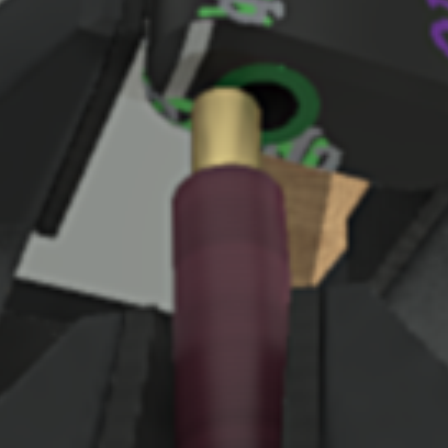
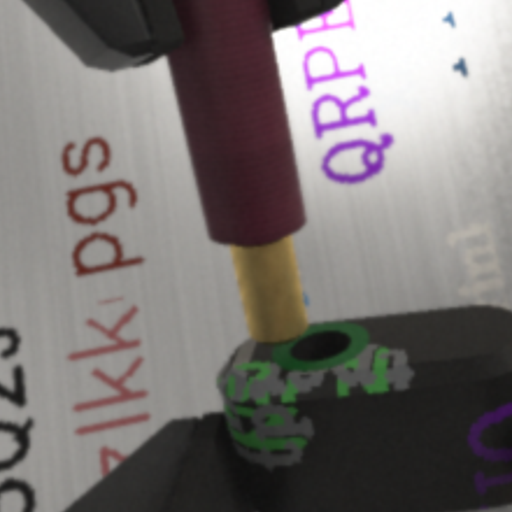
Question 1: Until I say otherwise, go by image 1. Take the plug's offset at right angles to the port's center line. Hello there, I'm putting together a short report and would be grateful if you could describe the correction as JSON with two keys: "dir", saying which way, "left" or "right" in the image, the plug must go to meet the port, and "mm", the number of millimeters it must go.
{"dir": "right", "mm": 3.3}
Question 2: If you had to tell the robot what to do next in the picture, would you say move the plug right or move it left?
I'd say move it right.
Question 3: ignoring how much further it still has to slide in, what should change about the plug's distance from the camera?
make it farther
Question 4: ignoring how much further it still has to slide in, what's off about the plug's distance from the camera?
it's too close
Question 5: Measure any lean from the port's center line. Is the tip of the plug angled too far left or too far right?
Too far left
